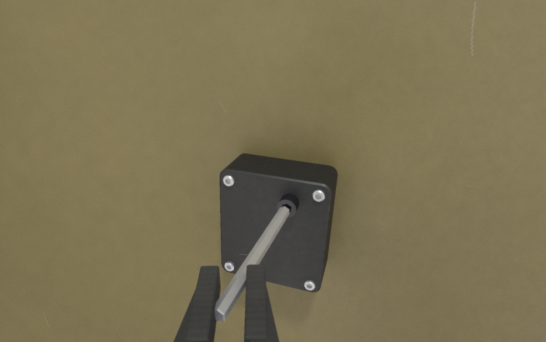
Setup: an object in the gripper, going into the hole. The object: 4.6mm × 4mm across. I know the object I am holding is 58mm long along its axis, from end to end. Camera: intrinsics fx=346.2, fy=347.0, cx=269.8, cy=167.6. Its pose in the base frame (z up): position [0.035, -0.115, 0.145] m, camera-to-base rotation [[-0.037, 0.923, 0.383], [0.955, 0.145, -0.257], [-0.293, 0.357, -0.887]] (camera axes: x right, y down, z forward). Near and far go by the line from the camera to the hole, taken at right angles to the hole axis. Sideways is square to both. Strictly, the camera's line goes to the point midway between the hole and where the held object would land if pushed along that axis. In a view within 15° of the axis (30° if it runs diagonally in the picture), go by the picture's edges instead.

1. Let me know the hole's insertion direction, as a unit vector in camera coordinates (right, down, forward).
[0.29, -0.36, 0.89]

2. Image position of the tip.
(284,210)

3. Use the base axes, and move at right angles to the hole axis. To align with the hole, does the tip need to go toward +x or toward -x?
+x

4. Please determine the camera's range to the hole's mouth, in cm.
15.8 cm

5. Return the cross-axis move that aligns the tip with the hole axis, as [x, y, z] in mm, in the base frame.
[6.0, -2.2, 0.0]

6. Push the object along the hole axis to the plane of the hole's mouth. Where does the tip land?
(291,197)

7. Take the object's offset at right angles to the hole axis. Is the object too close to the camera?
Yes.

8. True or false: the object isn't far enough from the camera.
True

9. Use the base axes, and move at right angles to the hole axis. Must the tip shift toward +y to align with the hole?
No

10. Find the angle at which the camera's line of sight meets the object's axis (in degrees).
35

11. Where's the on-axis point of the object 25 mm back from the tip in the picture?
(262,245)

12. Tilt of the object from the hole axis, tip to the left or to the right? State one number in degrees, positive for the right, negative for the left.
2

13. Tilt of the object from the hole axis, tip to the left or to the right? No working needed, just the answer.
Right

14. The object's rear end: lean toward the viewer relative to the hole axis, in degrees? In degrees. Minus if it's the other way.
-3

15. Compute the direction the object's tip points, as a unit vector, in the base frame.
[-0.03, 0.05, -1.00]

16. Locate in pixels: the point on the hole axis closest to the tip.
(278,222)

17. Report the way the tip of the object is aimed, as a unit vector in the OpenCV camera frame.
[0.34, -0.37, 0.86]

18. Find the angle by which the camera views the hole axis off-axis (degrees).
32

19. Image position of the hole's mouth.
(286,208)

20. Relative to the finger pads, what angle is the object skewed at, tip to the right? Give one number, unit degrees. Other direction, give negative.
22

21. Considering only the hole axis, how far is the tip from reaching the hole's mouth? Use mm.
12.3 mm
